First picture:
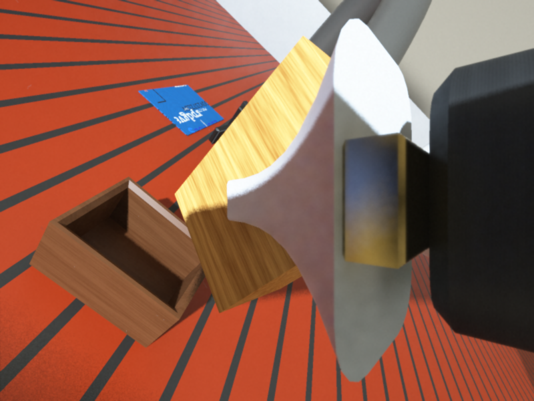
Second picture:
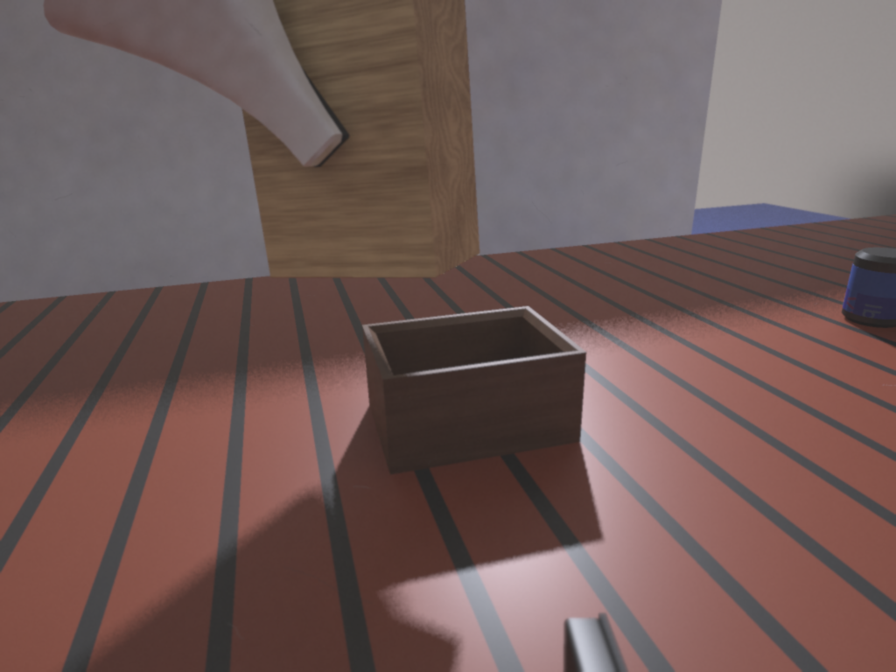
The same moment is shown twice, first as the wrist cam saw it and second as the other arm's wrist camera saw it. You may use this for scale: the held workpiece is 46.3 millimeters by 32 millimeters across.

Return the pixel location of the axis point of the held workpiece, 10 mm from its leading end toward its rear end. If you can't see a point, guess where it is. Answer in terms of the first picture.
[244, 230]
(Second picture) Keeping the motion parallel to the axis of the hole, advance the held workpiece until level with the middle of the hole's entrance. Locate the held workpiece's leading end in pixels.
[385, 348]
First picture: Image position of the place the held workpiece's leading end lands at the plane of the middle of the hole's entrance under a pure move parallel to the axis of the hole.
[197, 273]
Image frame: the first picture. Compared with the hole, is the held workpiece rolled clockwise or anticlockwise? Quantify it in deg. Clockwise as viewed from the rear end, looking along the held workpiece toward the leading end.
Clockwise, 36.0 deg
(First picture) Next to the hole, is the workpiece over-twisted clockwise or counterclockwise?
clockwise
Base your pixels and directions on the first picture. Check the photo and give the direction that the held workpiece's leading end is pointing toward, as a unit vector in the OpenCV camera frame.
[-0.64, 0.55, 0.54]
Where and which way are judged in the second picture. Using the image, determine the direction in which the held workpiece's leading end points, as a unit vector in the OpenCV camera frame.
[0.08, 0.95, 0.30]
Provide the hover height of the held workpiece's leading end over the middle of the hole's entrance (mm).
24 mm
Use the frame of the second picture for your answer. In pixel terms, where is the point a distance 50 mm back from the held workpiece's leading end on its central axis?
[355, 59]
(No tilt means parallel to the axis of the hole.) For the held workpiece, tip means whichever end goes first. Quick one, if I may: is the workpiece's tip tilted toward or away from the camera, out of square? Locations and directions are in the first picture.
Away
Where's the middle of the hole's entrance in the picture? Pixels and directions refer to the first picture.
[151, 239]
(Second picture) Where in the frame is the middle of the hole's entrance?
[466, 337]
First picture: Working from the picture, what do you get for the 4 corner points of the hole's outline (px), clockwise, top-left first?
[67, 222], [130, 184], [211, 251], [176, 306]
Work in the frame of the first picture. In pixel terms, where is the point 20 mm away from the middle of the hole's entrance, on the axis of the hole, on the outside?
[174, 210]
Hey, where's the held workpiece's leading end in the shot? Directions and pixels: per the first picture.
[228, 243]
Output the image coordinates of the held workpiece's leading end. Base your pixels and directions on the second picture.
[378, 265]
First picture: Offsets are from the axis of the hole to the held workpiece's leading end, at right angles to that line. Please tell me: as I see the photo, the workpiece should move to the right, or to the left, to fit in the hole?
To the left
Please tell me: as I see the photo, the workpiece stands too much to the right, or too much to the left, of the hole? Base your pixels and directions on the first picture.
Too much to the right
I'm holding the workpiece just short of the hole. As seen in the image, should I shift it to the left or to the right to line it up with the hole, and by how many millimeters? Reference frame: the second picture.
To the right, 23 mm
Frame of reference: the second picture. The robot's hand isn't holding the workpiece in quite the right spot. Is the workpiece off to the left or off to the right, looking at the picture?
It's off to the left.
